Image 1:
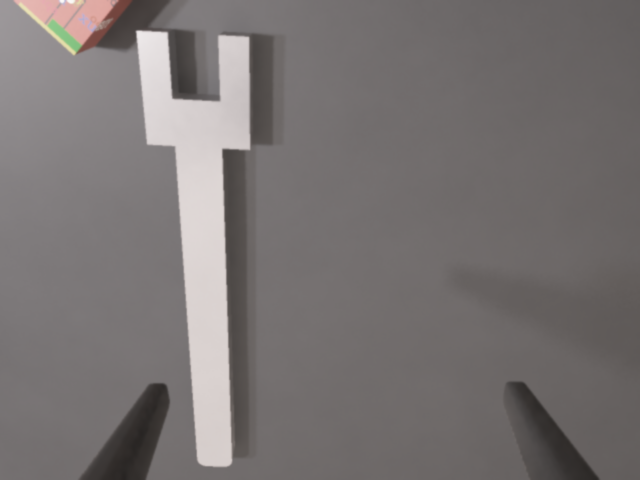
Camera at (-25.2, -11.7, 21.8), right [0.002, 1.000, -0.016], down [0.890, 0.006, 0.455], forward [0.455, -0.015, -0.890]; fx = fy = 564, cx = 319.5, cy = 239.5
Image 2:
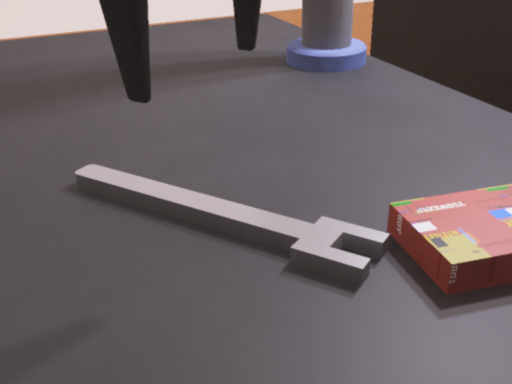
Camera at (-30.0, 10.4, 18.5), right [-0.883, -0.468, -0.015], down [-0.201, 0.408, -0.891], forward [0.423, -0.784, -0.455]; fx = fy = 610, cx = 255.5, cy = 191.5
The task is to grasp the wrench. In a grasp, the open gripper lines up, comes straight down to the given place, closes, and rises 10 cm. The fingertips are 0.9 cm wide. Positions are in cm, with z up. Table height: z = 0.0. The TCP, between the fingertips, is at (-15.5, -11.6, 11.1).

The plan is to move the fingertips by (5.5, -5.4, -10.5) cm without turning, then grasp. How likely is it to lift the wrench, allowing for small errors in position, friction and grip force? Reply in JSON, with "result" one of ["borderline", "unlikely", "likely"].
{"result": "likely"}
